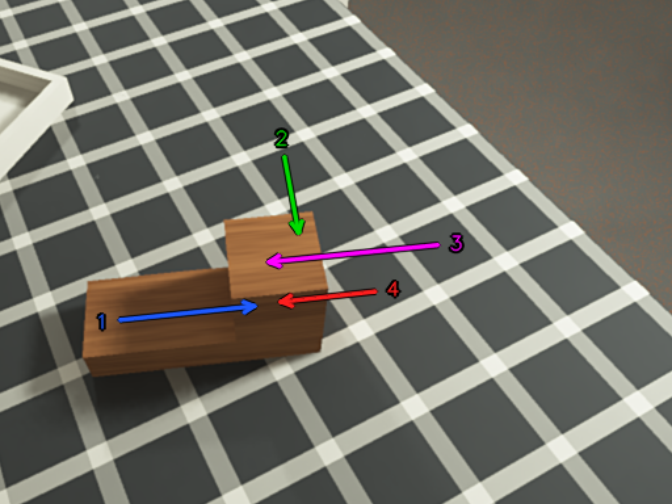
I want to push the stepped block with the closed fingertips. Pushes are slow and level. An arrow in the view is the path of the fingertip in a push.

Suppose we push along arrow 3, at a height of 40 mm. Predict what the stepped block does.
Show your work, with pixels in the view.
The push goes from (437, 245) to (269, 262).
In the view, it goes mostly left.
The center of mass is at (230, 301). Projected to the push's height, it's at (226, 265).
The push's line passes through the center of mass.
Pushing left, through the center of mass, slides it with almost no turn.
Answer: It slides along with almost no turn.
